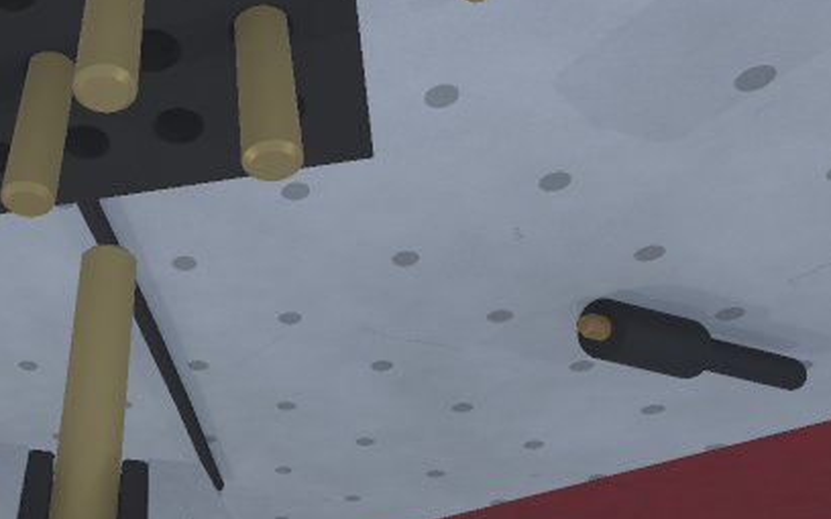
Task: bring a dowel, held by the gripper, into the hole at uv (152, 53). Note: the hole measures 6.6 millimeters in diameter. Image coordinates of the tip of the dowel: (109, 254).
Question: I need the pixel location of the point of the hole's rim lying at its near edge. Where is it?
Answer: (154, 31)
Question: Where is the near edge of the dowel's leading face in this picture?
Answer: (110, 243)
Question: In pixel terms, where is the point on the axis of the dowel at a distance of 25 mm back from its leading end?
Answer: (84, 502)
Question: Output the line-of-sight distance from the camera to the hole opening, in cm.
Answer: 9.5 cm
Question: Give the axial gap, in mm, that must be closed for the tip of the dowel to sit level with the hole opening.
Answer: 24.3 mm
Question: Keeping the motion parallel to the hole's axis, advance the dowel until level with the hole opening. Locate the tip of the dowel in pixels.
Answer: (124, 99)
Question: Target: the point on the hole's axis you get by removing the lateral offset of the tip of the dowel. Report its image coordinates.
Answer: (142, 211)
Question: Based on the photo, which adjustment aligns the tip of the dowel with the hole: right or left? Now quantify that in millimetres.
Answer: right, 3.0 mm
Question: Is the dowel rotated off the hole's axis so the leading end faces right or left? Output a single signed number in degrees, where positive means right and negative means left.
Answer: +1
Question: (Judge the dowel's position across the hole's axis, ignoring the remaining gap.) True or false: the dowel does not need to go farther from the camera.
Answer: True
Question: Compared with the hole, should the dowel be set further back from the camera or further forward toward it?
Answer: Further forward
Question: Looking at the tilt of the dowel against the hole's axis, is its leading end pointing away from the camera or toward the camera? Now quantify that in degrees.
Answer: toward, 6°
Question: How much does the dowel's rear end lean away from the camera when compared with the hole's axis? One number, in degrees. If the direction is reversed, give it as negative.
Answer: +6
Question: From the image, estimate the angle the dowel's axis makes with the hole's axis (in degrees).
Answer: 6°
